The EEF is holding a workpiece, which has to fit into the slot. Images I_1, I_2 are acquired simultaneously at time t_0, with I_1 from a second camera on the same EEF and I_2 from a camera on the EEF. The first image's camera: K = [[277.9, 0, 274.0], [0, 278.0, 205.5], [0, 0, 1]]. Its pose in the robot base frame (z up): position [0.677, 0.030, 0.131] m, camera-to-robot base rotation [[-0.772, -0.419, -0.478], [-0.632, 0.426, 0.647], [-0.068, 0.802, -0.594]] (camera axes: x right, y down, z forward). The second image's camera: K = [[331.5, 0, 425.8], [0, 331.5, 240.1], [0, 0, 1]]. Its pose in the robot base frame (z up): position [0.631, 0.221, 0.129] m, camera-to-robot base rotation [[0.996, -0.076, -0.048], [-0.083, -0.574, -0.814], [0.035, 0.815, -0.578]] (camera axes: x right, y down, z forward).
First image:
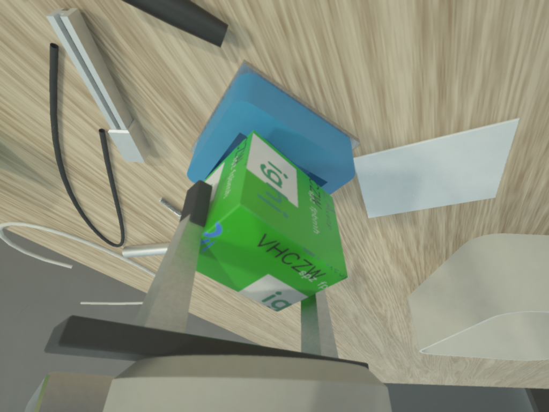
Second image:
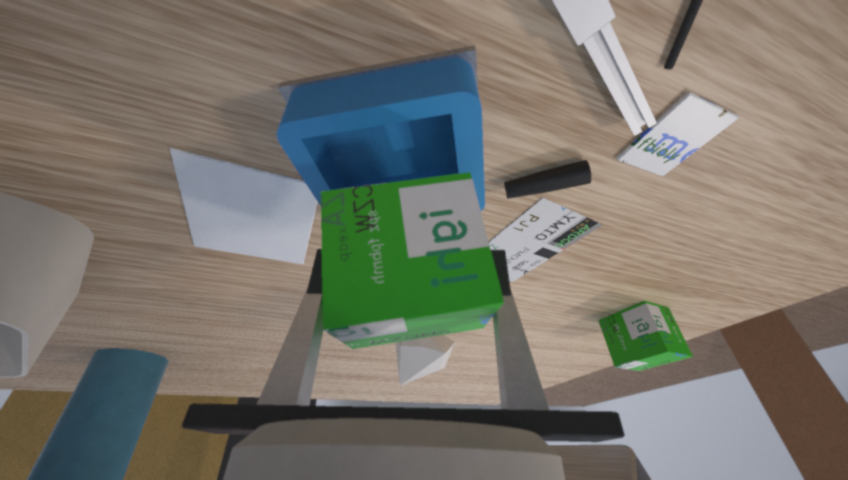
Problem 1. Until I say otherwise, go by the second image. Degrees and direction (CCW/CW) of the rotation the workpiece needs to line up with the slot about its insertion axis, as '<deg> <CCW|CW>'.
8 CCW
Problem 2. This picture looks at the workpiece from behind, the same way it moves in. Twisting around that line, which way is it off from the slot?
Clockwise.
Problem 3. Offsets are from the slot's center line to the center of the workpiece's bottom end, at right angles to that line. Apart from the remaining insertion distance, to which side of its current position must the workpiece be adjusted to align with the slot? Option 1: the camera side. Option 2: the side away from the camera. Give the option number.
1
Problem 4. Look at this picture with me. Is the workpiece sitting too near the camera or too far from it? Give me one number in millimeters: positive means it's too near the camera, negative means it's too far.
-8 mm
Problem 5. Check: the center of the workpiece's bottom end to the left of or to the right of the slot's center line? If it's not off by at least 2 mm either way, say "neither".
Right
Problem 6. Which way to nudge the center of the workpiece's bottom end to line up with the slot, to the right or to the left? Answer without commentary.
Left
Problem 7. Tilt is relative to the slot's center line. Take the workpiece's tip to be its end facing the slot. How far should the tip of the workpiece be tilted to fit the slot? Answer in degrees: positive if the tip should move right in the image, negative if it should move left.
+8°
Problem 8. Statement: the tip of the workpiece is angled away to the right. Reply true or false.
false
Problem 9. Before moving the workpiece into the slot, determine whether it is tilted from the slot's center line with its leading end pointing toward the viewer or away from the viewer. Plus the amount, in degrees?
9° toward
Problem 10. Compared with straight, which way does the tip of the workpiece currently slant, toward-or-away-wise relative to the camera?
Toward the camera
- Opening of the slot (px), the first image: [265, 180]
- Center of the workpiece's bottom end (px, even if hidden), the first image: [268, 189]
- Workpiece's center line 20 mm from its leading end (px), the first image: [266, 216]
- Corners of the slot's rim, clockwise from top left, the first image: [239, 132], [328, 182], [283, 215], [204, 179]
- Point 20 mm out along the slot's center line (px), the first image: [262, 209]
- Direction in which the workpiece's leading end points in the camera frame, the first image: [0.03, -0.66, 0.75]
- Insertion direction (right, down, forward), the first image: [0.07, -0.80, 0.59]
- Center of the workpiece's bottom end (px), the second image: [400, 209]
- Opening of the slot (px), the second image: [389, 169]
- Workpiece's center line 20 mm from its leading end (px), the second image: [406, 253]
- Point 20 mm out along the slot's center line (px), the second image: [387, 206]
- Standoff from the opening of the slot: 0.014 m
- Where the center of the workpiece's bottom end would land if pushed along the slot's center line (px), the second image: [400, 184]
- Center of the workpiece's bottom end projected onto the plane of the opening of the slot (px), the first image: [270, 169]
